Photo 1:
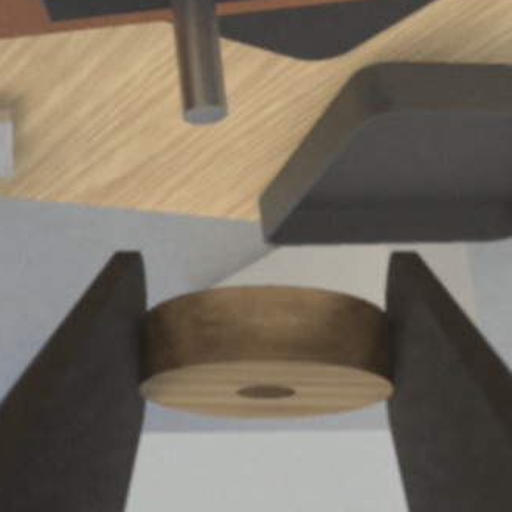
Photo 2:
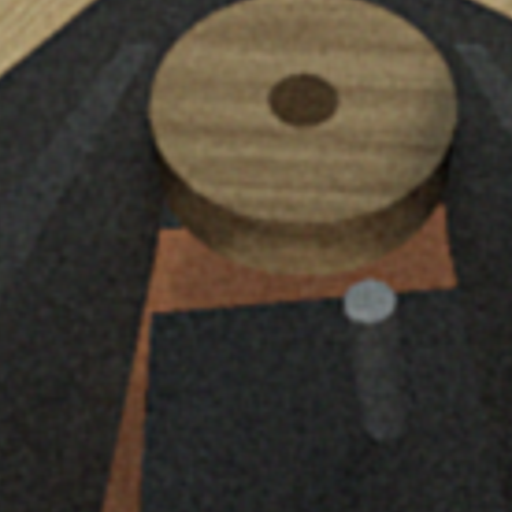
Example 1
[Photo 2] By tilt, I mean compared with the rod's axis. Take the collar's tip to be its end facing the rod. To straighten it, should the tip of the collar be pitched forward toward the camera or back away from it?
The tip should be pitched forward toward the camera.

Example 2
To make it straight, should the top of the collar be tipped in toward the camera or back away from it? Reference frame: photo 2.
It should be tipped 3 degrees back away from the camera.

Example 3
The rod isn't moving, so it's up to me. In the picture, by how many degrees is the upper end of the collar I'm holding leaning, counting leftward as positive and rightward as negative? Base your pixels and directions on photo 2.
-6°

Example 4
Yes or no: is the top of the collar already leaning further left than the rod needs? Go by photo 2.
no

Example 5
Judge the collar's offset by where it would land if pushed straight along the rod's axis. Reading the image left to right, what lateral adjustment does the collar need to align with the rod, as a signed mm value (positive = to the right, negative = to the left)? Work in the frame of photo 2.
+5.1 mm

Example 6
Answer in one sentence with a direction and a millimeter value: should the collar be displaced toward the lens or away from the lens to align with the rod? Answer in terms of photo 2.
It should be displaced 1.1 mm away from the lens.
